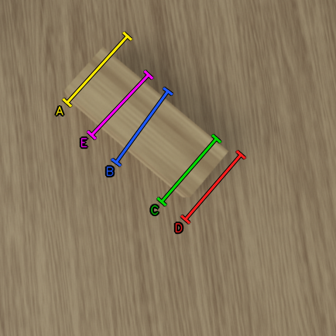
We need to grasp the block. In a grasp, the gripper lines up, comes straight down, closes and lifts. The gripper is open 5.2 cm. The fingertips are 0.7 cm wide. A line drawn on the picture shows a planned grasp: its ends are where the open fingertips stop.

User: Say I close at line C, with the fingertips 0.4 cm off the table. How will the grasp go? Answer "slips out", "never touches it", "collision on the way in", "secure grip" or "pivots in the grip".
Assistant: secure grip
